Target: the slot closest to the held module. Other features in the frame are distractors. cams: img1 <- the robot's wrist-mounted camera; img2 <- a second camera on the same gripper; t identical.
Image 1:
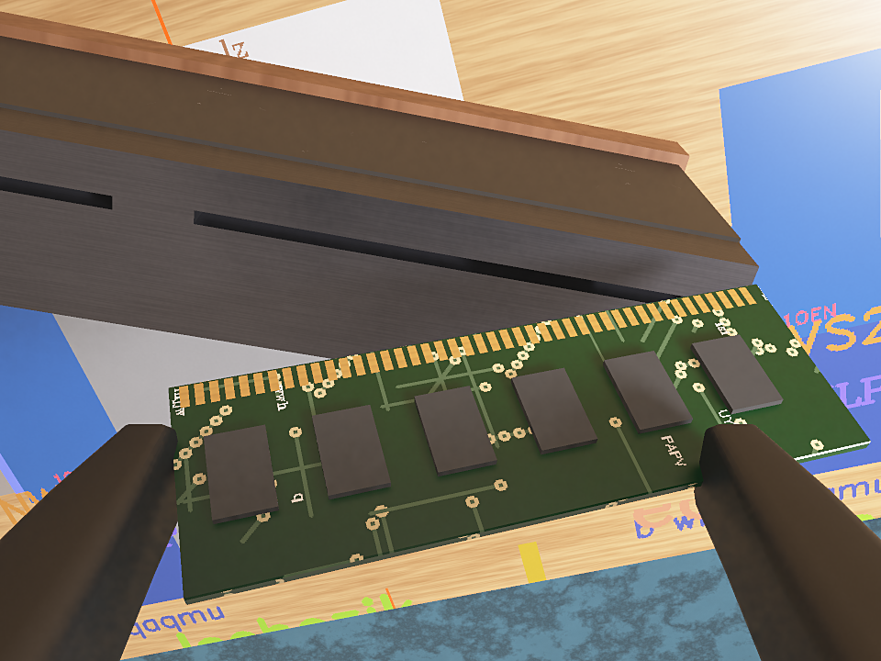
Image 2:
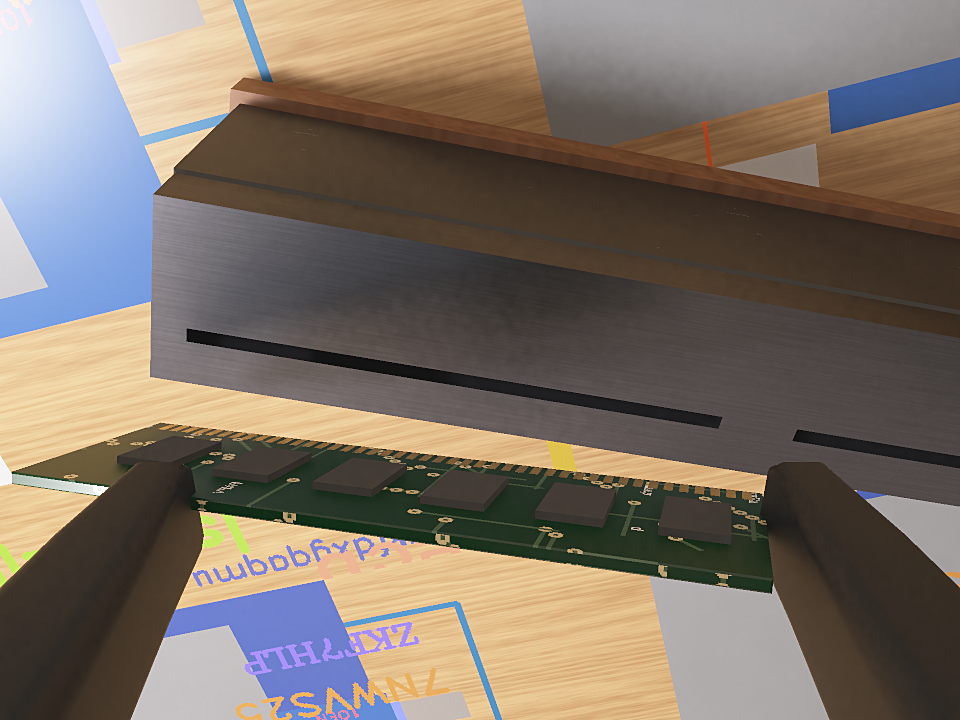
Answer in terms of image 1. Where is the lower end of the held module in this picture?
[484, 334]

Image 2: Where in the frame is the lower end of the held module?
[434, 459]

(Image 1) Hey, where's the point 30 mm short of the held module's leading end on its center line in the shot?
[555, 509]

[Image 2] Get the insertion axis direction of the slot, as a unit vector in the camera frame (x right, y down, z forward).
[0.00, -0.48, 0.88]

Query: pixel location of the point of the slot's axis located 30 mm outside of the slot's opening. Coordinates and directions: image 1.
[463, 349]

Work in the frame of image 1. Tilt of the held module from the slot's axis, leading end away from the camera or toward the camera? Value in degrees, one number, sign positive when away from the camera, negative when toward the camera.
-22

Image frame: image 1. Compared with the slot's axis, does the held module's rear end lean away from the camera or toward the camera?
away

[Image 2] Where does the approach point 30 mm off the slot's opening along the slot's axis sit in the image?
[456, 487]

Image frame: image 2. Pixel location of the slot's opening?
[460, 380]

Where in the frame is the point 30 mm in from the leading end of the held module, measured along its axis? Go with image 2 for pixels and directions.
[351, 523]

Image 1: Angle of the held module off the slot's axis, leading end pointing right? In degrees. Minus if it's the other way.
-14

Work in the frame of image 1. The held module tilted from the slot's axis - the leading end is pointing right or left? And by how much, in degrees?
left, 14°

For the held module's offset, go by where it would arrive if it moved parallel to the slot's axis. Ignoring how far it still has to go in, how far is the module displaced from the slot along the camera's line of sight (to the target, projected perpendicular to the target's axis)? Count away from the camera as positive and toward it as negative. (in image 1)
+1 mm

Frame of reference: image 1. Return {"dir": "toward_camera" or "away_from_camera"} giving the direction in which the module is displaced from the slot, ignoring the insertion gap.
{"dir": "away_from_camera"}

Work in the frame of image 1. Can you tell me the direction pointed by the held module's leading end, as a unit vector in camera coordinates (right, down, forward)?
[-0.26, -0.73, 0.63]

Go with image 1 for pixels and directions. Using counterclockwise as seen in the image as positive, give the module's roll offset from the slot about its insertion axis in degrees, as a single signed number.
11

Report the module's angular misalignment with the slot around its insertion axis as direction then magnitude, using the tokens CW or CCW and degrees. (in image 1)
CCW 11

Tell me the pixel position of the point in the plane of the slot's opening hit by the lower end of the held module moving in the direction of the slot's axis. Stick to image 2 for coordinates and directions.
[441, 376]

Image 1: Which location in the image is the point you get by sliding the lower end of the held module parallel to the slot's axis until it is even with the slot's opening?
[477, 267]

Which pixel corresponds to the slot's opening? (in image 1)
[459, 263]

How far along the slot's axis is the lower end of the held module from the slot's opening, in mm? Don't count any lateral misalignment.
24 mm

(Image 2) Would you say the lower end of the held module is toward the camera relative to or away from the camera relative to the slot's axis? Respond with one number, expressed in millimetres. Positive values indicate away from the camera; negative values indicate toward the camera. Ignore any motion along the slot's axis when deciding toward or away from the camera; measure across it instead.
0
